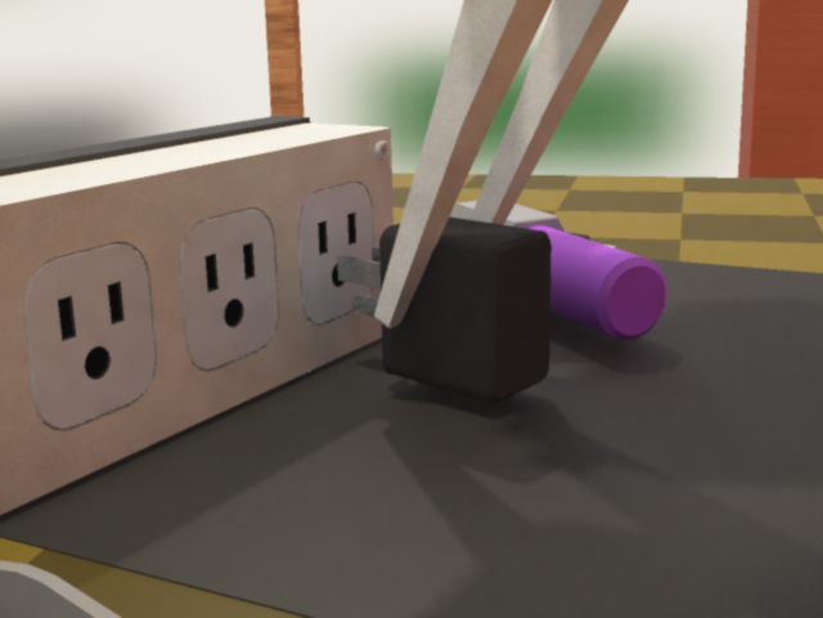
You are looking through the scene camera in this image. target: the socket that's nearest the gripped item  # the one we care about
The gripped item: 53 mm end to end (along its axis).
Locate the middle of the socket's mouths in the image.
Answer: (338, 252)
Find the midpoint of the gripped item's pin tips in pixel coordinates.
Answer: (356, 281)
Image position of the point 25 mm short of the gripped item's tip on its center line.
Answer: (430, 297)
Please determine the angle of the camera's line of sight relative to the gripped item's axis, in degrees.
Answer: 48
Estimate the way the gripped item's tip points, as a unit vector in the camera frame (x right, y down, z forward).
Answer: [-0.75, -0.17, 0.63]
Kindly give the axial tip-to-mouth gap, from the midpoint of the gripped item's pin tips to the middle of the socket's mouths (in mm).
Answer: 5.7
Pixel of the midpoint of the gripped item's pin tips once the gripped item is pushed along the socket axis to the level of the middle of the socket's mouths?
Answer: (338, 279)
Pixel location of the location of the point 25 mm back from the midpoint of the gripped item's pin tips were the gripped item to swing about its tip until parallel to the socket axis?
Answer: (439, 293)
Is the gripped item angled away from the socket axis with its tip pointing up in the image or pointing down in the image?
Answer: Up
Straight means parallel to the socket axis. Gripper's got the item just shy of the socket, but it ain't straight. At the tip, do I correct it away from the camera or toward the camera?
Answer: Toward
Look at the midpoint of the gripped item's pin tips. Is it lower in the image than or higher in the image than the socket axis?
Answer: Lower
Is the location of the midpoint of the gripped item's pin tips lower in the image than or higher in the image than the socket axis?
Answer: Lower
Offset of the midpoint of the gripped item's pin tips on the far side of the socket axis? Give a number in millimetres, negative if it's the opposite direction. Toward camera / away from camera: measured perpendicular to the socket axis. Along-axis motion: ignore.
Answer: 1.7
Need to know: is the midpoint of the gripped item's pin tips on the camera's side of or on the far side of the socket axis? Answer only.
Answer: Far side
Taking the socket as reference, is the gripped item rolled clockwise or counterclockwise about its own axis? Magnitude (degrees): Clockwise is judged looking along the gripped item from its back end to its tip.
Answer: 0 degrees
